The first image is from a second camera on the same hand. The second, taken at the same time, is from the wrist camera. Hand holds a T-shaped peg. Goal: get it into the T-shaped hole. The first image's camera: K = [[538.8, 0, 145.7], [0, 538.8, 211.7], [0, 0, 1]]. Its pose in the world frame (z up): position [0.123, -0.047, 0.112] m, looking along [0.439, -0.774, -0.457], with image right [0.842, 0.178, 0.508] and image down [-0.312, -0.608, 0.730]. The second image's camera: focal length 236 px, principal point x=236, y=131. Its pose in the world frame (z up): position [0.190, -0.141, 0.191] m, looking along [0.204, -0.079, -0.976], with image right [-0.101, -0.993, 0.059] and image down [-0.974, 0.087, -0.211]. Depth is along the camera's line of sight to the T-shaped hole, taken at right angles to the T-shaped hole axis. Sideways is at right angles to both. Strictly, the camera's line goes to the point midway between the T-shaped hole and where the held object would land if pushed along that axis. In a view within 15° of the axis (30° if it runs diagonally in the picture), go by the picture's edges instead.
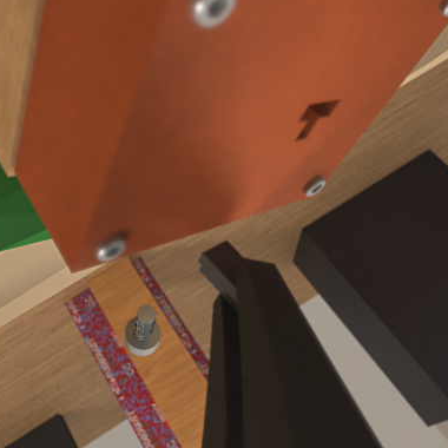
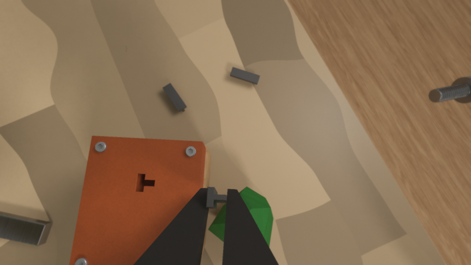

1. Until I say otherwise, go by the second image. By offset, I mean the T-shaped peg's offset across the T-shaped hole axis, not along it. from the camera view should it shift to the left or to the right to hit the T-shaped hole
to the left

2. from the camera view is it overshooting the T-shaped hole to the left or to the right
to the right

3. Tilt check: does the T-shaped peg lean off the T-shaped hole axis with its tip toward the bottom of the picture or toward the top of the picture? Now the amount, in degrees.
7.2 deg down

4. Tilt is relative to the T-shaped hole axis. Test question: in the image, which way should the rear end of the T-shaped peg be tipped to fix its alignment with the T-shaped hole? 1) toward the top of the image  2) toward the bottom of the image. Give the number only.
2

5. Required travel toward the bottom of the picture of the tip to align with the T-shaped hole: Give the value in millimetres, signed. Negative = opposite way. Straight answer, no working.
-8.4

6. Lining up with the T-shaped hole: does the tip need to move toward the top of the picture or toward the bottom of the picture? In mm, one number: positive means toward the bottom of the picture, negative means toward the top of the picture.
-8.4
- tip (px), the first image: x=207, y=256
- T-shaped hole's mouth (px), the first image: x=312, y=121
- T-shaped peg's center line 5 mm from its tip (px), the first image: x=223, y=273
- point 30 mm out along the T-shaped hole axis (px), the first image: x=444, y=253
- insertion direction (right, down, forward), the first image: [-0.51, -0.73, 0.46]
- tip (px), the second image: x=219, y=200
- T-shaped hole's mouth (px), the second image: x=145, y=182
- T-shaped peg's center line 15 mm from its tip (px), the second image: x=217, y=198
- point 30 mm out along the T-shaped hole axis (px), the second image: x=119, y=183
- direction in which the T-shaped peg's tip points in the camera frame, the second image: [-0.02, 0.33, 0.94]
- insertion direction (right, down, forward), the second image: [-0.06, 0.21, 0.98]
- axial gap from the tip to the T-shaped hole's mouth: 0.7 mm
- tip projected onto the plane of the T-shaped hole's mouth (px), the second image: x=219, y=200
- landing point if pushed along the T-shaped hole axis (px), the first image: x=205, y=254

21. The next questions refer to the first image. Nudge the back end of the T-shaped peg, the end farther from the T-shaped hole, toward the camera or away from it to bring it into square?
Toward the camera

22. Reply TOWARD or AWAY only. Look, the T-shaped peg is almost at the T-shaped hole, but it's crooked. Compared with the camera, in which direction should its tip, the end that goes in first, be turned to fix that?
AWAY
